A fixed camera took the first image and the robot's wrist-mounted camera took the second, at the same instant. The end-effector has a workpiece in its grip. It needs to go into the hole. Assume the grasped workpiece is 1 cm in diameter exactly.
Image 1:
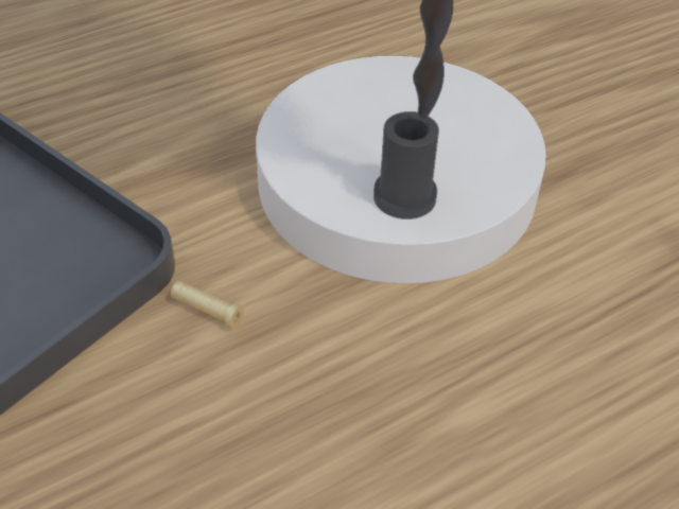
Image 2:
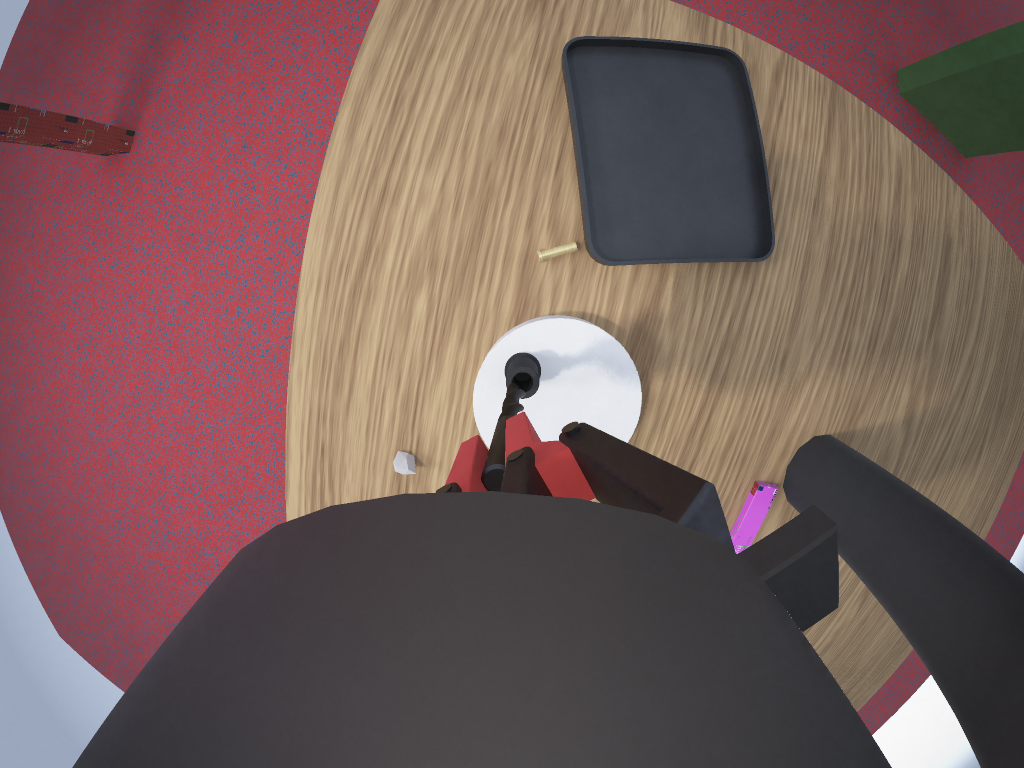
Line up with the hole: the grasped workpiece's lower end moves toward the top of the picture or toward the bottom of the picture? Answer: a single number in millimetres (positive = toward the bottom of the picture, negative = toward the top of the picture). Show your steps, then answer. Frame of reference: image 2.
Leading end at (516, 390), hole at (522, 382)
Gap along the axis ≈ 8.8 mm
Pushed straight in, it lands at (516, 386)
Its miss has a component of 3.3 px toward the bottom of the picture
Scale that way ≈ 1.76 px/mm
Offset = 3.3 / 1.76 = 1.9 mm
Answer: -1.9
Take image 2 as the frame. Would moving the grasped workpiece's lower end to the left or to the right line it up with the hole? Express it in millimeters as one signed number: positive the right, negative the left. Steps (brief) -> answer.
Leading end at (516, 390), hole at (522, 382)
Gap along the axis ≈ 8.8 mm
Pushed straight in, it lands at (516, 386)
Its miss has a component of 5.8 px to the left
Scale that way ≈ 1.82 px/mm
Offset = 5.8 / 1.82 = 3.2 mm
Answer: 3.2
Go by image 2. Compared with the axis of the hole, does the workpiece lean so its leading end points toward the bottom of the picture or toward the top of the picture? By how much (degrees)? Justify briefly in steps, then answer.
Leading end at (516, 390)
50 mm back along its center line: (510, 419)
If it were straight, that would be at (514, 422)
The difference has a component of 2.5 px toward the top of the picture
At about 2.27 px/mm, that's 2.5 / 2.27 = 1.1 mm
Its rear end leans asin(1.1 / 50) = 1° that way, so its leading end points toward the bottom of the picture
Answer: 1° down
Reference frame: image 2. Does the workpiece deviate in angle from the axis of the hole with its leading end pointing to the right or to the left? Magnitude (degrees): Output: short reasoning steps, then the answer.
Leading end at (516, 390)
50 mm back along its center line: (510, 419)
If it were straight, that would be at (514, 422)
The difference has a component of 3.8 px to the left
At about 2.41 px/mm, that's 3.8 / 2.41 = 1.6 mm
Its rear end leans asin(1.6 / 50) = 2° that way, so its leading end points to the right
Answer: 2° right
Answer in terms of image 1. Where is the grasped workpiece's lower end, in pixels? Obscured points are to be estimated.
(424, 108)
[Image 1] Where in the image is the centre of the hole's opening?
(411, 127)
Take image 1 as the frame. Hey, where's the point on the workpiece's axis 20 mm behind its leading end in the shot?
(430, 58)
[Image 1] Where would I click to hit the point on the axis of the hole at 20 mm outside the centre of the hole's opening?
(416, 78)
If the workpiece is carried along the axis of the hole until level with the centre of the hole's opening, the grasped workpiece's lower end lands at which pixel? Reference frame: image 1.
(422, 129)
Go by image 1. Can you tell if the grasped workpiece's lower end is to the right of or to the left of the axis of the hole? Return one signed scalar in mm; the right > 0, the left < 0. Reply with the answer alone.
3.7
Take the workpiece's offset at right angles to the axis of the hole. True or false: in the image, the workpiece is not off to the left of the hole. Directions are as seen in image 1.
True
